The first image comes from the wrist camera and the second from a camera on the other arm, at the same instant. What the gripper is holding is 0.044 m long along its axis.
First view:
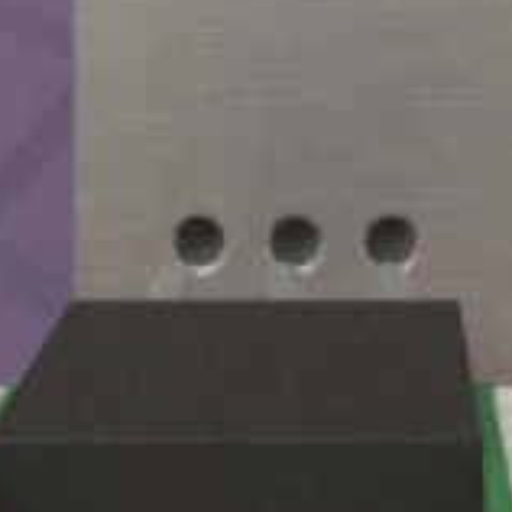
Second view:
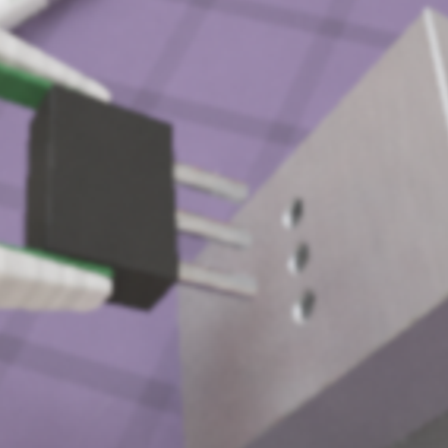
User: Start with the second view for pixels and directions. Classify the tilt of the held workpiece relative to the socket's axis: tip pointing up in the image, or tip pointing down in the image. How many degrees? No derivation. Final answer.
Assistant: 0°
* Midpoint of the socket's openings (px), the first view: [294, 244]
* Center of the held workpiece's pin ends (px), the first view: [283, 283]
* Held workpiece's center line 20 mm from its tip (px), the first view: [265, 370]
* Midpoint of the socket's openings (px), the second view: [299, 258]
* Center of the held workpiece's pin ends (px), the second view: [246, 240]
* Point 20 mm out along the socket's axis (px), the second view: [217, 234]
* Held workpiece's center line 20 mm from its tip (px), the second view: [157, 215]
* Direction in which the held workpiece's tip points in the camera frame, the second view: [0.78, 0.18, 0.59]
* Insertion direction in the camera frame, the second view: [0.78, 0.18, 0.59]
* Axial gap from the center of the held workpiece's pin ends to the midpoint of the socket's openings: 13 mm
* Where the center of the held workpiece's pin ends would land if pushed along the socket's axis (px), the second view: [300, 255]
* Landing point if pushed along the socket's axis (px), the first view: [292, 239]
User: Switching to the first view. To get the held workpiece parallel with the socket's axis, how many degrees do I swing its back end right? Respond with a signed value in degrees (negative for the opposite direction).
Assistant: 0
